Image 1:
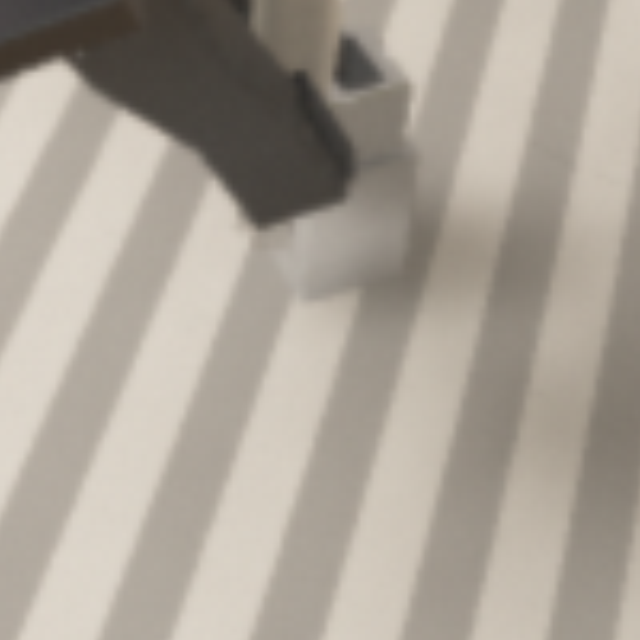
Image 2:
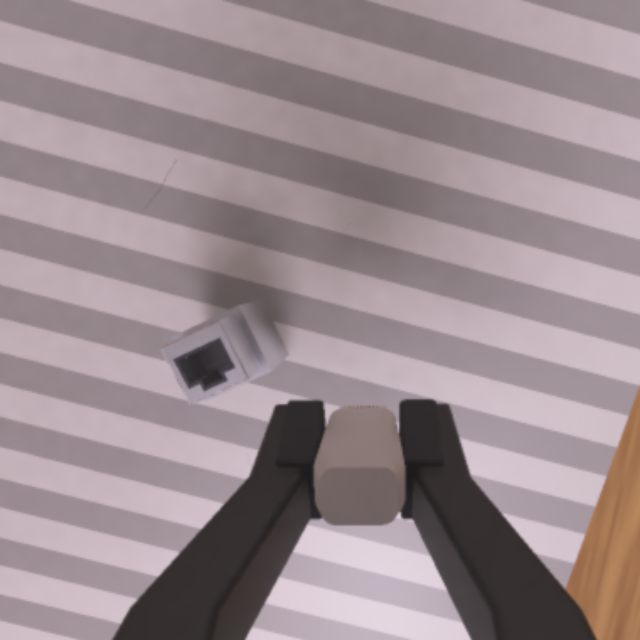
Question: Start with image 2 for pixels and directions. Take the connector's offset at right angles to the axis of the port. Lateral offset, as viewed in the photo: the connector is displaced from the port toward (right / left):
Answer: Right
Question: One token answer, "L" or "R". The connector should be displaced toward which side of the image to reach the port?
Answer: L
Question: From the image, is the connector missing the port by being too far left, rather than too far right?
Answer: No
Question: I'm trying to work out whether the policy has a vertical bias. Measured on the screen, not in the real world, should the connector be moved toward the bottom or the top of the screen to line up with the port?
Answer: Top
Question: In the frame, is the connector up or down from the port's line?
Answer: It's down from the line in the frame.
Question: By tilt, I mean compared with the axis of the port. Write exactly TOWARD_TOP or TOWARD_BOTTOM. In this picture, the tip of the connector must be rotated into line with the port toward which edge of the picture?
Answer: TOWARD_TOP
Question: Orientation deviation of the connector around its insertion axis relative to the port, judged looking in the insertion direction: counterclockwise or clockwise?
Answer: clockwise
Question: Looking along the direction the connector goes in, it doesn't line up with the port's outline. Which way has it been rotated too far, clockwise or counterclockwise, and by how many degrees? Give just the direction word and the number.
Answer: clockwise 24
